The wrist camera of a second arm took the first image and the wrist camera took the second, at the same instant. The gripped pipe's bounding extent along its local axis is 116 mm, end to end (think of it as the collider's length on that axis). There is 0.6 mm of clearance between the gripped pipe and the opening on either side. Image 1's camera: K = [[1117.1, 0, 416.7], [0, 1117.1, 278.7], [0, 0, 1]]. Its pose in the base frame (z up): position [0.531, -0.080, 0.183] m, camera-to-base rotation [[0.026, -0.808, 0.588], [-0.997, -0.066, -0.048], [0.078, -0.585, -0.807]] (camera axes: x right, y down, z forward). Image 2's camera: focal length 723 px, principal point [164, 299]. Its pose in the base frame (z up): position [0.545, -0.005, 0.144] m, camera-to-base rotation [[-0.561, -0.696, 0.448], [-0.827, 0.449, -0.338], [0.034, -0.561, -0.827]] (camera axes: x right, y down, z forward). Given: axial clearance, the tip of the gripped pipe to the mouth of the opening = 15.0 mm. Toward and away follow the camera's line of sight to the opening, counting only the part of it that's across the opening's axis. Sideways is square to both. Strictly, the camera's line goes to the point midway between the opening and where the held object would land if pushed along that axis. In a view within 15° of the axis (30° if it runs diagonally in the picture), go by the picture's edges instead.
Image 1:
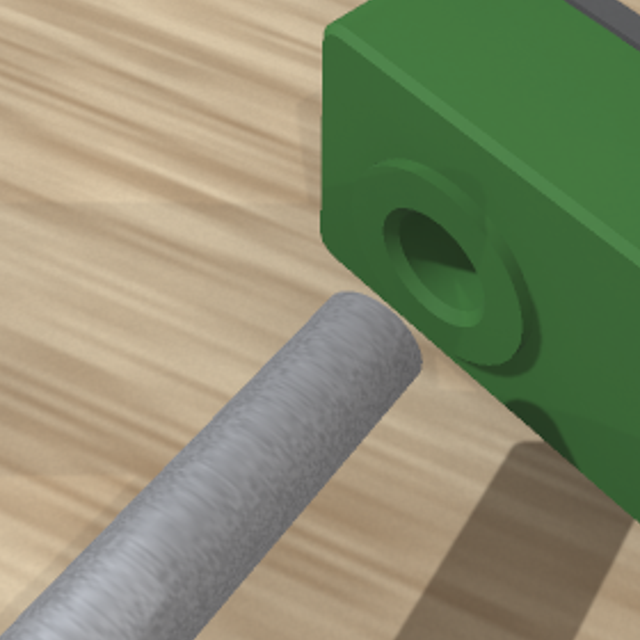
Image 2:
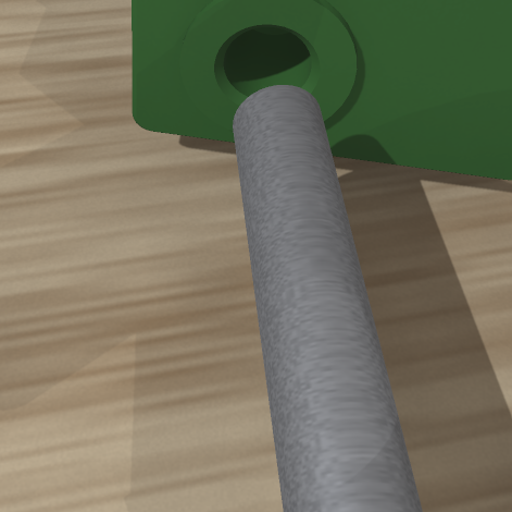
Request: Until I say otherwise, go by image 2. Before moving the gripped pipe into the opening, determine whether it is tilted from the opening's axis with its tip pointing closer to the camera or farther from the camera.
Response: Farther
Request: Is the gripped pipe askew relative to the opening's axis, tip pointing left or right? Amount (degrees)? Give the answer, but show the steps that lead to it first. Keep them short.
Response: Tip at [276, 122]
50 mm back along its center line: [319, 347]
If it were straight, that would be at [252, 354]
The difference has a component of 65.2 px right
At about 7.03 px/mm, that's 65.2 / 7.03 = 9.3 mm
Its tail end leans asin(9.3 / 50) = 11° that way, so its tip points left
=> Left, 11°
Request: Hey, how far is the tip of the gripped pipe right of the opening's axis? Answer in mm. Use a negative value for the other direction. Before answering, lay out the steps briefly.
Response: Tip at [276, 122], opening at [266, 70]
Gap along the axis ≈ 15.0 mm
Pushed straight in, it lands at [282, 70]
Its miss has a component of 15.6 px right
Scale that way ≈ 5.12 px/mm
Offset = 15.6 / 5.12 = 3.0 mm
=> +3.0
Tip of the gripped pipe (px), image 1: [373, 337]
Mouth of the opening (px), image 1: [432, 268]
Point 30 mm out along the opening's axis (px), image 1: [277, 389]
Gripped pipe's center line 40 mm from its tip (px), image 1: [178, 551]
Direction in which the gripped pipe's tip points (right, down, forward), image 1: [0.55, -0.60, 0.57]
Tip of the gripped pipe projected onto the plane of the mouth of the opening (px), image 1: [447, 278]
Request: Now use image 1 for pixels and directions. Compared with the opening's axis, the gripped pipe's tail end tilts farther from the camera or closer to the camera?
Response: Closer
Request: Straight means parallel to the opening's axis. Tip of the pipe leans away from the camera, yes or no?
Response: Yes
